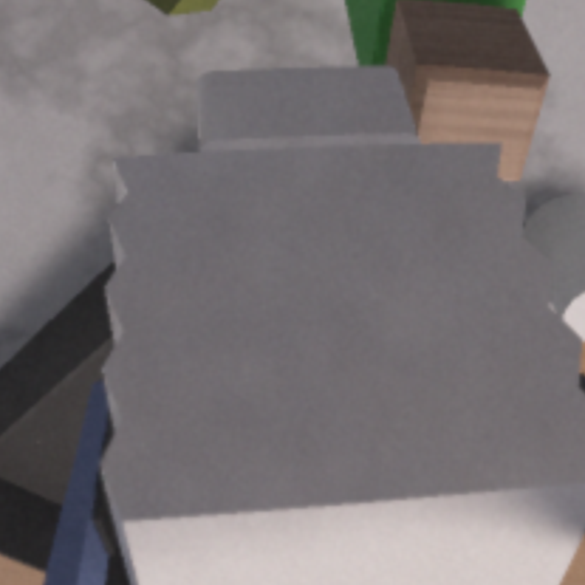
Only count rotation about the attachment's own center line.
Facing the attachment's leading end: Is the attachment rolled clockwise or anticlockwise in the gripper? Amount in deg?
Anticlockwise, 4°
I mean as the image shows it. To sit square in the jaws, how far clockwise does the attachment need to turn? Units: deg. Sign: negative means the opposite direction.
-4
